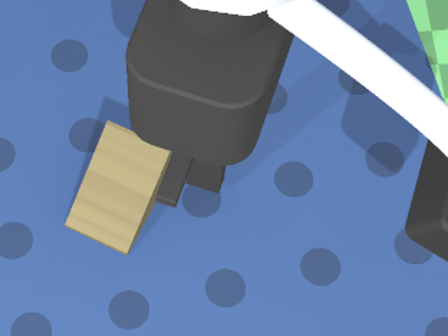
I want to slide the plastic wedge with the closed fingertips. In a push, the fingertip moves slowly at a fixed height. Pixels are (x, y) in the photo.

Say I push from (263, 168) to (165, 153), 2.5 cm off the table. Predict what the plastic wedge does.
It slides, and turns counterclockwise by about 15° (seen from above).
